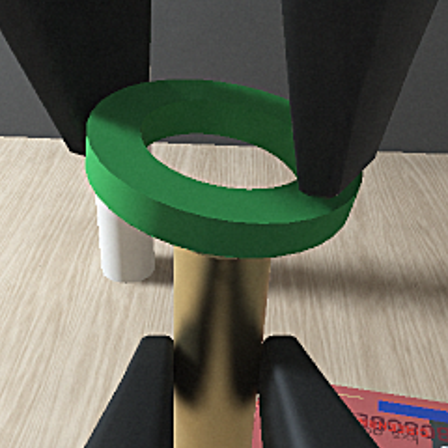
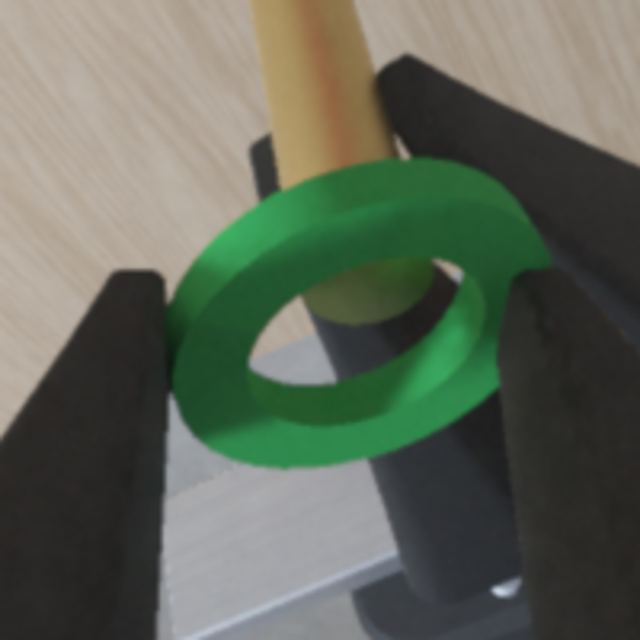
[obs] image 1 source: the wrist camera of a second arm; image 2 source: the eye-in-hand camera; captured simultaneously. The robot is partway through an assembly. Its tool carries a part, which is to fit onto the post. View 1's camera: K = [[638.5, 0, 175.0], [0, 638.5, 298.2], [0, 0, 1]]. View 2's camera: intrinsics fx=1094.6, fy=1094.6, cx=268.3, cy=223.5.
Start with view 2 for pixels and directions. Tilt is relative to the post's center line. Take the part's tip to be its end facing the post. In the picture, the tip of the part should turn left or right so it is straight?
right
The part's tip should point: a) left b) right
b
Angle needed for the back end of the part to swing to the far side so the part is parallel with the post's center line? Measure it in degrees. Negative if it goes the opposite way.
-3
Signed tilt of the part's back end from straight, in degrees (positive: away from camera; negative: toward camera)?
+3°
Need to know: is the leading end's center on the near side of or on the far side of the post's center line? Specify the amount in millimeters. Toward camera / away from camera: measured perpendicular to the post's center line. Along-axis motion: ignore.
near side, 3.0 mm
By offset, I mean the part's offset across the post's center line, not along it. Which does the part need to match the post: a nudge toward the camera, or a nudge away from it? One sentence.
It needs a nudge away from the camera.
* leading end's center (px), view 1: (218, 175)
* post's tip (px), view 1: (223, 231)
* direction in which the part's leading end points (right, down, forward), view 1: [-0.14, 0.73, 0.67]
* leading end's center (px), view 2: (349, 305)
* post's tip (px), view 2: (366, 278)
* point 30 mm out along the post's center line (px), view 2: (450, 635)
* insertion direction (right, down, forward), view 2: [-0.11, -0.69, 0.72]
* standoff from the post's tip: 5.0 mm
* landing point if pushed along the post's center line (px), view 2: (339, 258)
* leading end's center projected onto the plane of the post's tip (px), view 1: (217, 216)
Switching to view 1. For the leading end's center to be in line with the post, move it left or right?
right
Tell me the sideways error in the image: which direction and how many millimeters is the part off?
Left, 0.8 mm
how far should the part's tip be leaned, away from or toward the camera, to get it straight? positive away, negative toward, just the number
-5°
